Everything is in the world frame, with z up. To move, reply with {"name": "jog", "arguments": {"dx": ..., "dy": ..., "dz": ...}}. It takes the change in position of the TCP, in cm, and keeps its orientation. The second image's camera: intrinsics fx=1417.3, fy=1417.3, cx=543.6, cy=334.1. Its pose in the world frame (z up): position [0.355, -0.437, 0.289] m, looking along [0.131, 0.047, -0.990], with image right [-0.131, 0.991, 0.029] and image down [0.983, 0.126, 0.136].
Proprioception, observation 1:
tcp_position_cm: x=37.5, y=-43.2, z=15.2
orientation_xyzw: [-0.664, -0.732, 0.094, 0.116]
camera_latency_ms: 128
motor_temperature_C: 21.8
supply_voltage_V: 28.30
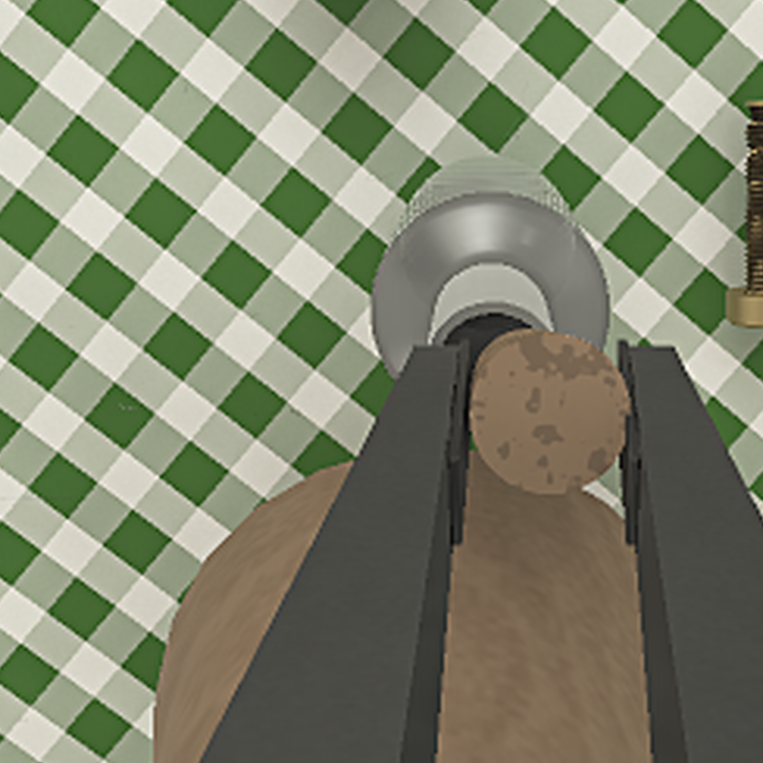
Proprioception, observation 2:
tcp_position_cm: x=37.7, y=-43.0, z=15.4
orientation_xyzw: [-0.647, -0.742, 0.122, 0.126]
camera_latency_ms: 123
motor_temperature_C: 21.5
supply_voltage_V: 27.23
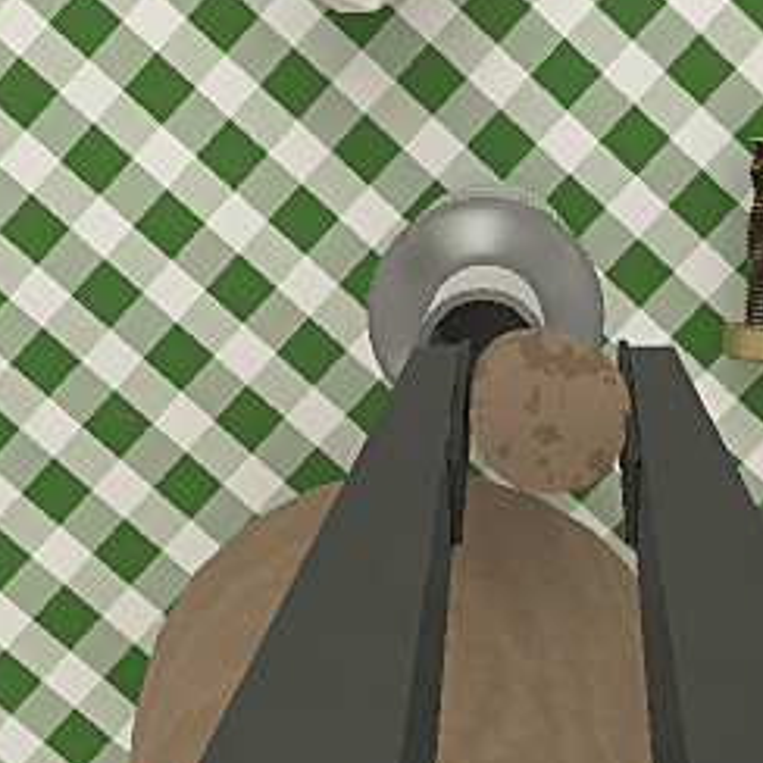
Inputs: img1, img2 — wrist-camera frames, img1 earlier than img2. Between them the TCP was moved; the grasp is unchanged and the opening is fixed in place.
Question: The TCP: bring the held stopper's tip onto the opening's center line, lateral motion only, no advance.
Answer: {"name": "jog", "arguments": {"dx": 0.1, "dy": -0.5, "dz": 0.0}}
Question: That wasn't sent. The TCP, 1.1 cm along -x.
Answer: {"name": "jog", "arguments": {"dx": -1.1, "dy": 0.0, "dz": 0.0}}
